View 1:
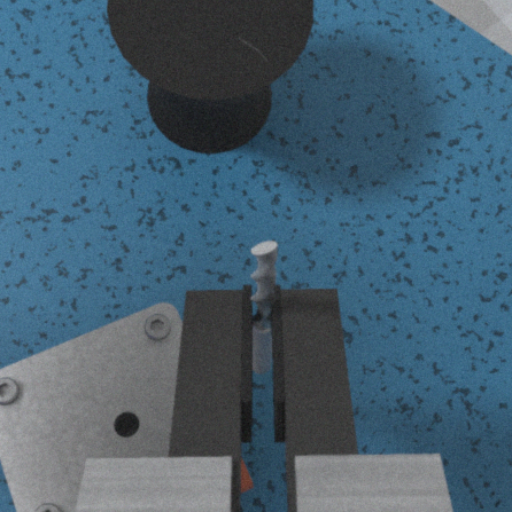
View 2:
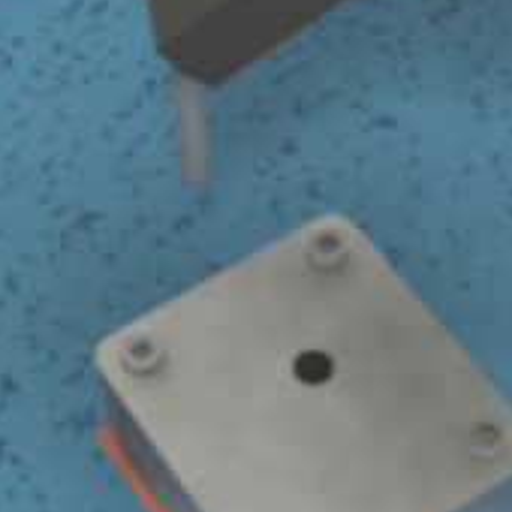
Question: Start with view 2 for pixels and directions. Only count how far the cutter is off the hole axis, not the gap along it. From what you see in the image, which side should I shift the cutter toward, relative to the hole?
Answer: The right
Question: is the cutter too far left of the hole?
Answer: yes
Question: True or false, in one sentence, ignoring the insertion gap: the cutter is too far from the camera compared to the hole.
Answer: True, it is too far from the camera.
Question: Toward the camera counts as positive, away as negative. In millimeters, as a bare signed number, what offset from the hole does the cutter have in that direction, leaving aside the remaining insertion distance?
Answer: -27.8
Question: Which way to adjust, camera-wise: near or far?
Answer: Near.
